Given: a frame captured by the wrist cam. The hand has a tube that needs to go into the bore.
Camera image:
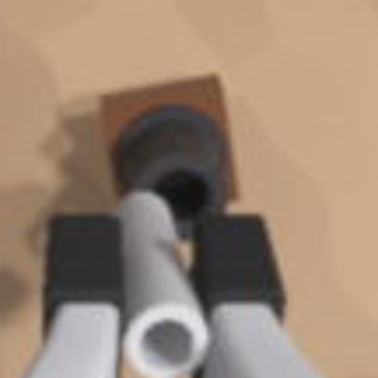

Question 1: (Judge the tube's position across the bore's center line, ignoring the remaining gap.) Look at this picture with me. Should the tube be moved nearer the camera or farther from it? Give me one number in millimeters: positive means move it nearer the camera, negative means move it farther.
-2 mm

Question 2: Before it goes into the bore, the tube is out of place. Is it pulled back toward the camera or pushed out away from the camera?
Pulled back

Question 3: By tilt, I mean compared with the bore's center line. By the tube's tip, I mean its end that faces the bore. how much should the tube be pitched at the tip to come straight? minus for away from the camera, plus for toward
+10°

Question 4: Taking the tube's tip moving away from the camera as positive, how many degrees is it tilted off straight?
10°

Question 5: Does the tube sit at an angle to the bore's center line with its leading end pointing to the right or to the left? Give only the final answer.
Left
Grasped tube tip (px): (141, 219)
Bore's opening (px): (179, 199)
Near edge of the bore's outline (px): (176, 174)
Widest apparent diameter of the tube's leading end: 57 px
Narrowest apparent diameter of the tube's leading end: 54 px
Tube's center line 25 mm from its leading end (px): (150, 265)
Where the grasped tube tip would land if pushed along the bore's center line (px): (138, 193)
